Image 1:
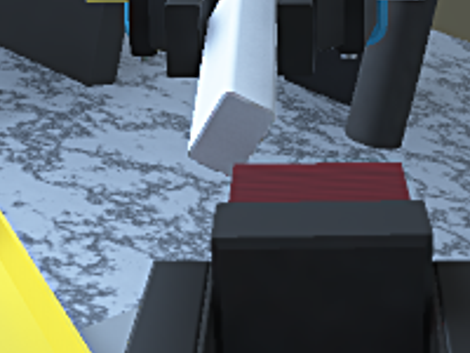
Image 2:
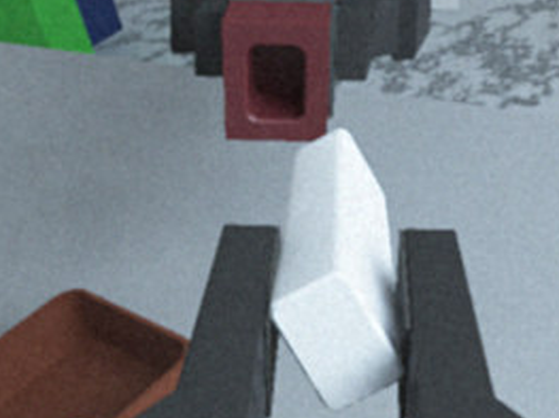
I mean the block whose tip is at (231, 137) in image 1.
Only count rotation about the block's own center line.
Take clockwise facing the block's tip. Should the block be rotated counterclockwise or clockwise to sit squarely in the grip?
counterclockwise

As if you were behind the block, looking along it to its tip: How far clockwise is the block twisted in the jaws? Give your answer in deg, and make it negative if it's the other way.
-30

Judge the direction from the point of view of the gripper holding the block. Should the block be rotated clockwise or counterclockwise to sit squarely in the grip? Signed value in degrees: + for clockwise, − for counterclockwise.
30

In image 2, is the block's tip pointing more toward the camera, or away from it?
away

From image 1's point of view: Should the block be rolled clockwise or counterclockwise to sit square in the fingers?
counterclockwise
